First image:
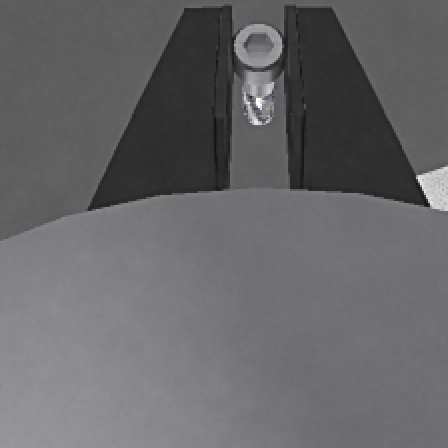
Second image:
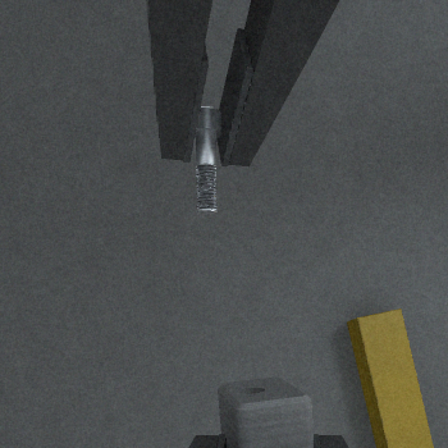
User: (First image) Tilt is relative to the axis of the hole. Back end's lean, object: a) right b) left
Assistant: a
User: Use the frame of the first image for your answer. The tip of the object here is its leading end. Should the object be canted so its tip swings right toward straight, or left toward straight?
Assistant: Right
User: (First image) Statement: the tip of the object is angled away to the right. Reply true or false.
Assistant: false
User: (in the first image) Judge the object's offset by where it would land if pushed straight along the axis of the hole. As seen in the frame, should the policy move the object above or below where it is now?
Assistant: Below
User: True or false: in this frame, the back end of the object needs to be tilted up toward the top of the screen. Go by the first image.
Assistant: False
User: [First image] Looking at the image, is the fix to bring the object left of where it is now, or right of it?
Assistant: The fix is to bring it right.
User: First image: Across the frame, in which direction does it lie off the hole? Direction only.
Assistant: left
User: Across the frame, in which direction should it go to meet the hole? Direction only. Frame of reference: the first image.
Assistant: right
